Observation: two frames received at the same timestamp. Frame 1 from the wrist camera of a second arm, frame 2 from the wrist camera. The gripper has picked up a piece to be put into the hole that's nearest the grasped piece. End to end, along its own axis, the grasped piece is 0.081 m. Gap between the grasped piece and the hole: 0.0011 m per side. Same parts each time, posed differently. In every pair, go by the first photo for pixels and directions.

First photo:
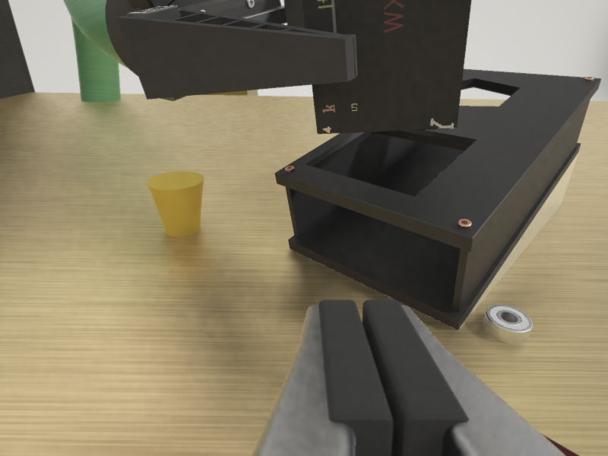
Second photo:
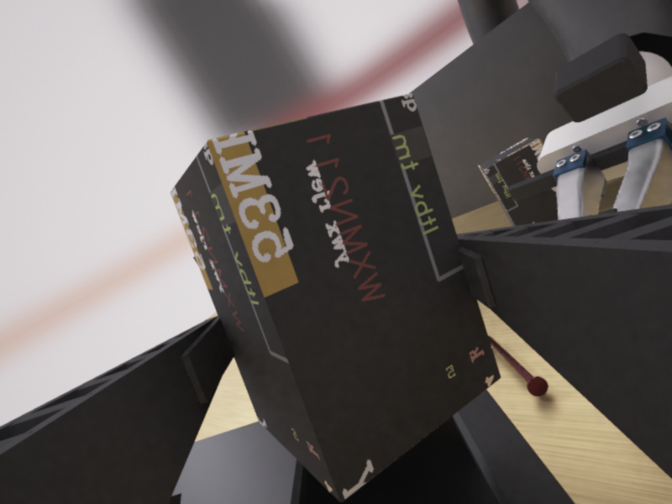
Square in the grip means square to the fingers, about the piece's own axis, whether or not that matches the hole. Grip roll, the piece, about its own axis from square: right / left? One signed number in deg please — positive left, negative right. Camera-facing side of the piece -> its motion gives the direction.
-31

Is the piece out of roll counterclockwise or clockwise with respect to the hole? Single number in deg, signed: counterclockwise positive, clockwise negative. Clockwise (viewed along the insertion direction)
31

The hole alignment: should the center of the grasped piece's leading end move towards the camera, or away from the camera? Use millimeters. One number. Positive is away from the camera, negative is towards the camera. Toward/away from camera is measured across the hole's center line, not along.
3

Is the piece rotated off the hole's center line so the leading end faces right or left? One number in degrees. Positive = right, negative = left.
0

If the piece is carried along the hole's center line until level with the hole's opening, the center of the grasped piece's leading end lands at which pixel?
(386, 155)

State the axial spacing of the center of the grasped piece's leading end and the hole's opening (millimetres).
24 mm

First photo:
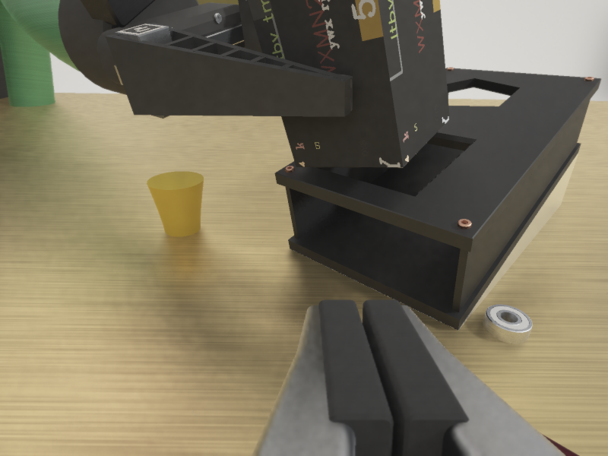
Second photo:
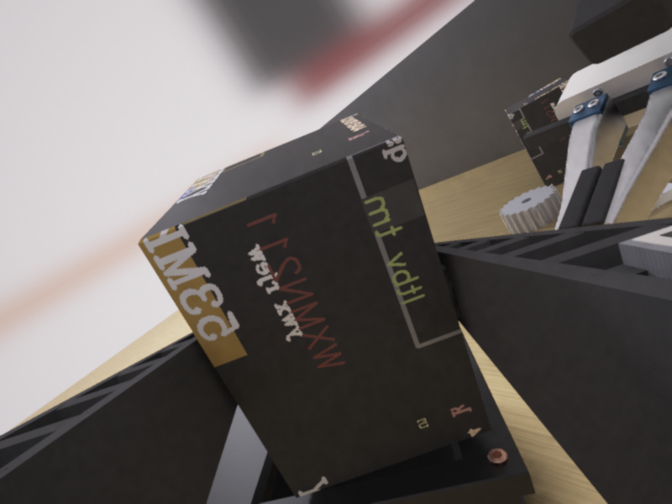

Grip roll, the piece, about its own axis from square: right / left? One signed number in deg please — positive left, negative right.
0

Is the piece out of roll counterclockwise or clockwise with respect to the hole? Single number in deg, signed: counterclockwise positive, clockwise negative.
7

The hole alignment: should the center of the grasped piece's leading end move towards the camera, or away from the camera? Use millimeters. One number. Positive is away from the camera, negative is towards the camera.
6

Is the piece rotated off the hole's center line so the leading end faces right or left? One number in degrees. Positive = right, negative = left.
9

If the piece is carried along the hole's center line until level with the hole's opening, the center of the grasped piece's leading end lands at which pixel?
(373, 157)

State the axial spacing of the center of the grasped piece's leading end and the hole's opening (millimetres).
8 mm

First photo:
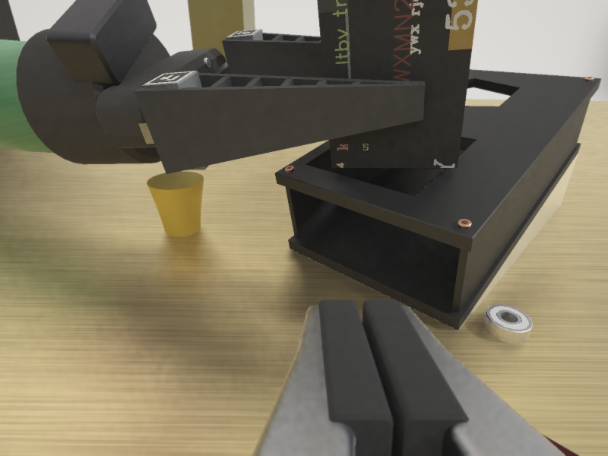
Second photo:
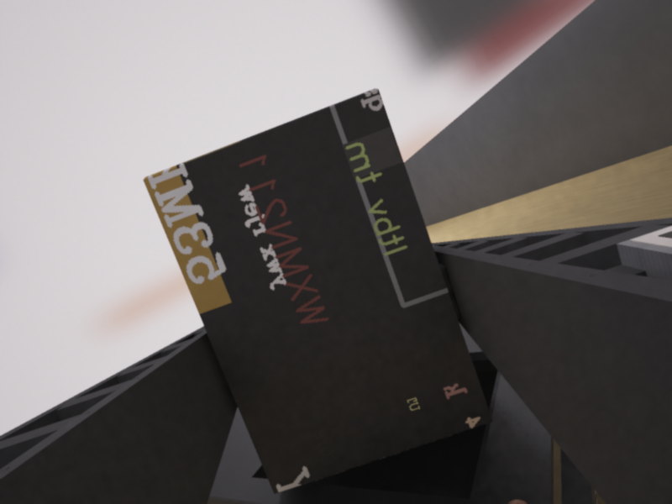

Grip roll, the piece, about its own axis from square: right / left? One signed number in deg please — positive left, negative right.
0

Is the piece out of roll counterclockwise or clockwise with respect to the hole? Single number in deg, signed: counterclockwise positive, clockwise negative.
29

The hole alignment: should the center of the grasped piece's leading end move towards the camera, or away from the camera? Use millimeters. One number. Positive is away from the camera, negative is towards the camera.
-4

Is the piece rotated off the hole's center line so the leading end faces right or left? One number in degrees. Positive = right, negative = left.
-1

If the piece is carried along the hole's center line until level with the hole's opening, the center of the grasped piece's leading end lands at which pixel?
(394, 148)

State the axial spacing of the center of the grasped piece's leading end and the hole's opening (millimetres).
3 mm

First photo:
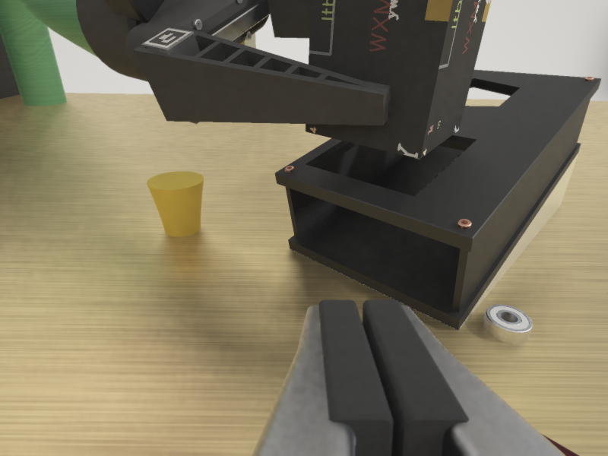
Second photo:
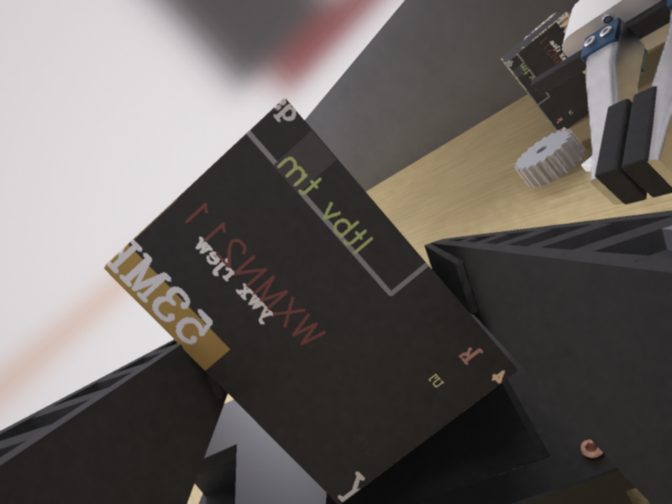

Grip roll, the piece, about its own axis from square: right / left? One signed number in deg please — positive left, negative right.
1

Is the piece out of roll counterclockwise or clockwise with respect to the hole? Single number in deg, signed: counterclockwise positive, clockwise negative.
7

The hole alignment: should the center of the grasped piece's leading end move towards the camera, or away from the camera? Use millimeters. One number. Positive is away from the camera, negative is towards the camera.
2

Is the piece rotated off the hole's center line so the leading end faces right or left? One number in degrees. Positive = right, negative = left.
-9

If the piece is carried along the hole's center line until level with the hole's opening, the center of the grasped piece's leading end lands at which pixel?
(385, 154)

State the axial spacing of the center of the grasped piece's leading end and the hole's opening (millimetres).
12 mm

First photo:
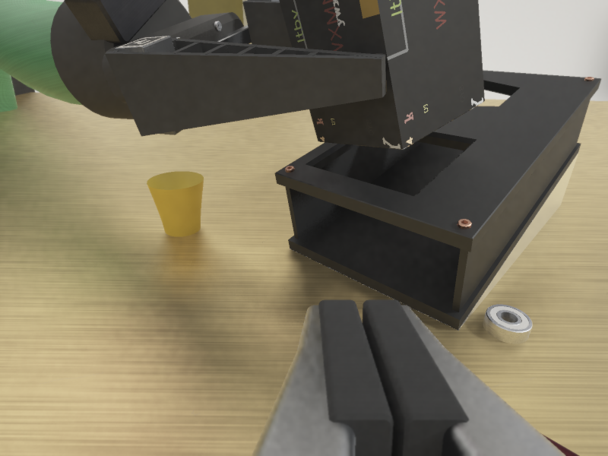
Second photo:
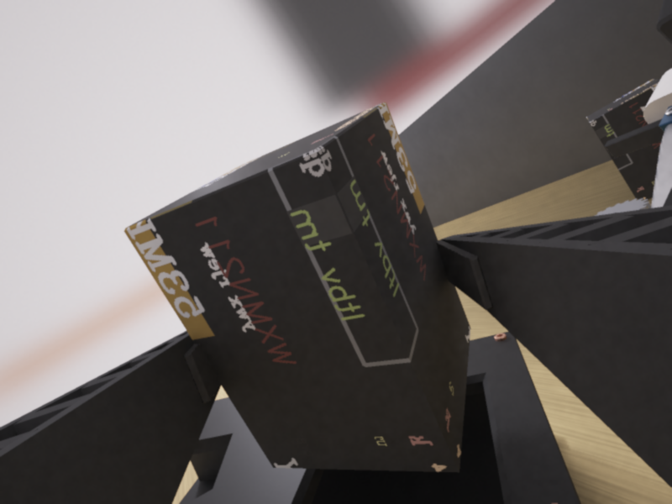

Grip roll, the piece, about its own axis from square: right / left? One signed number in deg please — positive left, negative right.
25

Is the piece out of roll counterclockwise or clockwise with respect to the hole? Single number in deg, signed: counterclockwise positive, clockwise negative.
-10

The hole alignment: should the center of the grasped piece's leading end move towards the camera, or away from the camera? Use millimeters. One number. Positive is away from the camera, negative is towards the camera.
1

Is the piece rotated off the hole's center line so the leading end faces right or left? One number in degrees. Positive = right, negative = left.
10

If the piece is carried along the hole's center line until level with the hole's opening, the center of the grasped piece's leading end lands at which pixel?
(396, 152)

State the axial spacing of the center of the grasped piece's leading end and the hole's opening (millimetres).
15 mm

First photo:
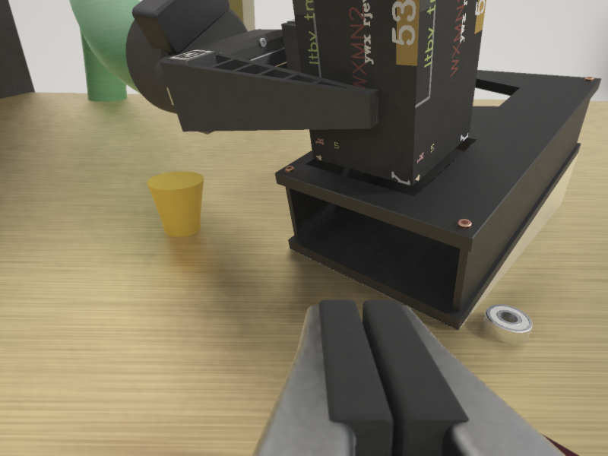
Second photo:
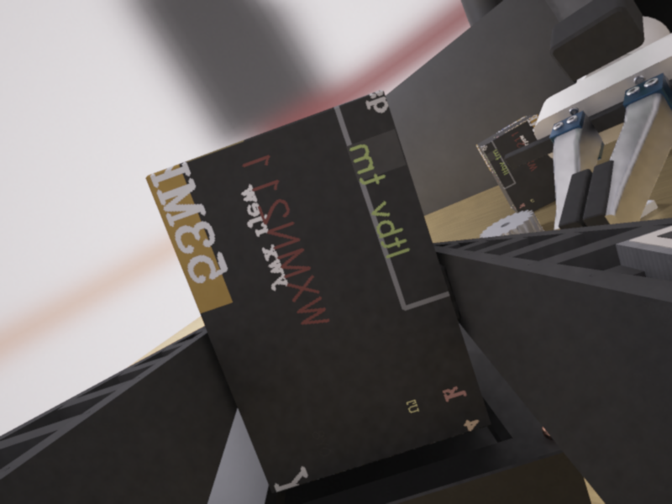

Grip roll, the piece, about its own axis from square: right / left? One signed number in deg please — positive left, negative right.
0

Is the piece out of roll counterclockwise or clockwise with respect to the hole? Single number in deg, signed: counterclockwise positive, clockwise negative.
0

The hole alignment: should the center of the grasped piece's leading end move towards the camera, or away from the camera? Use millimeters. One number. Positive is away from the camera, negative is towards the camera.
0

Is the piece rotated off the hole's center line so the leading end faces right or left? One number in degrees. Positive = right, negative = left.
0

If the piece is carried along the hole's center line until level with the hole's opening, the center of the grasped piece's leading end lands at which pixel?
(390, 152)

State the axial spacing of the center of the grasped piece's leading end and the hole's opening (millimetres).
2 mm
